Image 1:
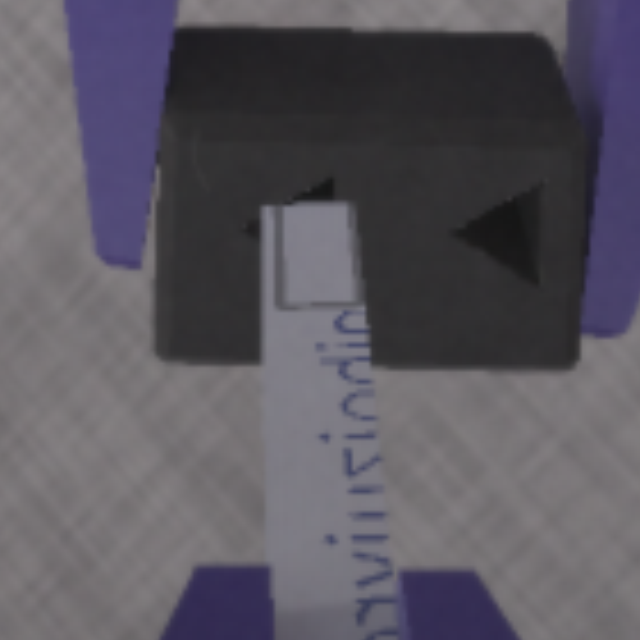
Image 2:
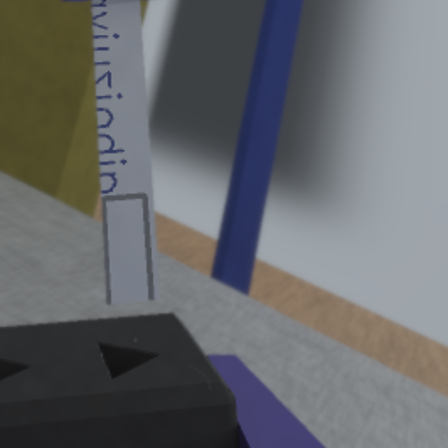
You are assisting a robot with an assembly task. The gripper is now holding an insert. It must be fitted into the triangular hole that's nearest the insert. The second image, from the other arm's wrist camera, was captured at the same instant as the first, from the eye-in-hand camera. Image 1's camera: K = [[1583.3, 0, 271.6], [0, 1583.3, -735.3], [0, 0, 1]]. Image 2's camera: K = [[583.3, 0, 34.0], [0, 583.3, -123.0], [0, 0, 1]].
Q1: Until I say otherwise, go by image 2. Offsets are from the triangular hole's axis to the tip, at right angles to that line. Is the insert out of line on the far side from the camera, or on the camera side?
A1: On the camera side, 6 mm.

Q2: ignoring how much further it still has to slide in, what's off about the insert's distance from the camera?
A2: it's too close

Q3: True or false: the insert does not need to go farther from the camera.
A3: False

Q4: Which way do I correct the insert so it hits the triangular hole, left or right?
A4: left

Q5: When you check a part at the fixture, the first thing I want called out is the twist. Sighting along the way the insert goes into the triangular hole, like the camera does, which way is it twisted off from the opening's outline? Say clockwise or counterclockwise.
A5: clockwise

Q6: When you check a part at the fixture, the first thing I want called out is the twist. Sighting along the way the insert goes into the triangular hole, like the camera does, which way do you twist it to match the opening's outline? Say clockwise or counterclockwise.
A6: counterclockwise

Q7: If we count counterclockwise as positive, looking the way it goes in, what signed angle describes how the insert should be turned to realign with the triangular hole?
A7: 27°
